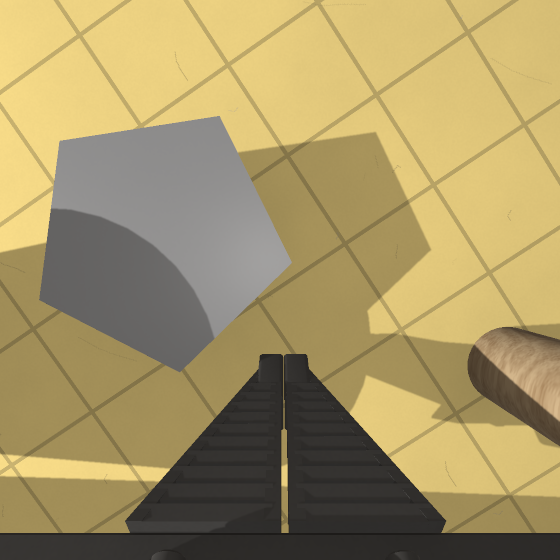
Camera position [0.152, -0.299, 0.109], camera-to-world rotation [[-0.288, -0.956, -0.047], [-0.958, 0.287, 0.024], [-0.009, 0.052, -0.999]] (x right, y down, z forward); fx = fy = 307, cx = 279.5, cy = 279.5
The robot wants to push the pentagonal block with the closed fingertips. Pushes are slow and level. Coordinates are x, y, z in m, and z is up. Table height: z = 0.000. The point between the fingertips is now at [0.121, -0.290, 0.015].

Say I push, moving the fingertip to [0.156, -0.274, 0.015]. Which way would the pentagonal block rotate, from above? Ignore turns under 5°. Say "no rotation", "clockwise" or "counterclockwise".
no rotation
